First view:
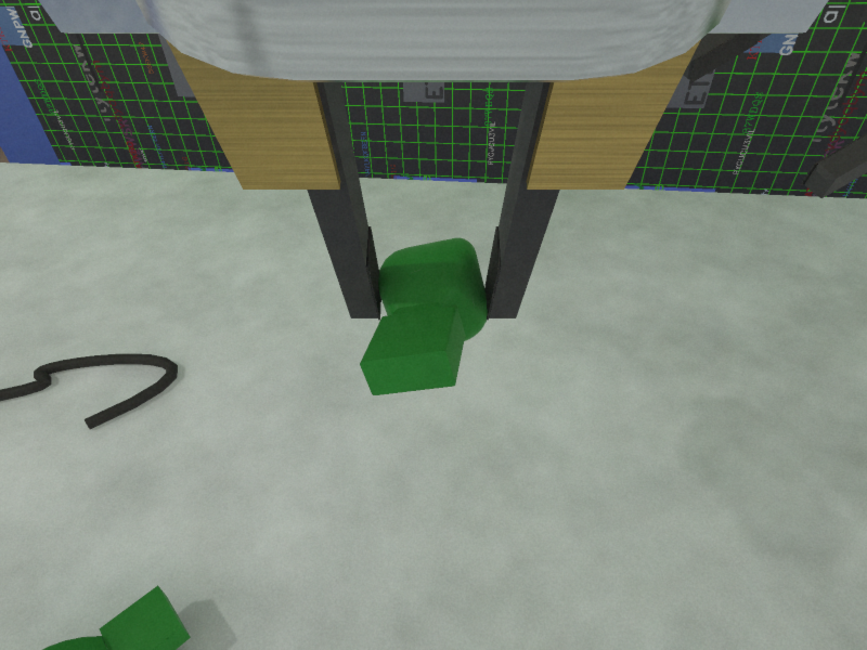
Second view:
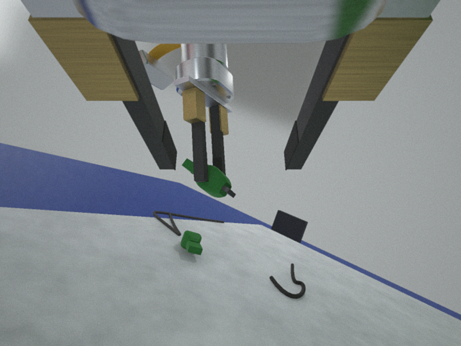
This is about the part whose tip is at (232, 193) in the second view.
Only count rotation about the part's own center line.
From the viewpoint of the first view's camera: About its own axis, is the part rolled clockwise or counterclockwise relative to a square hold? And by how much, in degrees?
counterclockwise, 15°

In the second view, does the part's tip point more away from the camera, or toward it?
toward

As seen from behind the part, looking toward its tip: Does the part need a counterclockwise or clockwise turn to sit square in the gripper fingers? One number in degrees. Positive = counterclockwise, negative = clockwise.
-15

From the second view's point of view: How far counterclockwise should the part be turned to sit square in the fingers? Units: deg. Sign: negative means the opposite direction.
15

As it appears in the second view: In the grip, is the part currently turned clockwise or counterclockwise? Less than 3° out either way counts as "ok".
clockwise
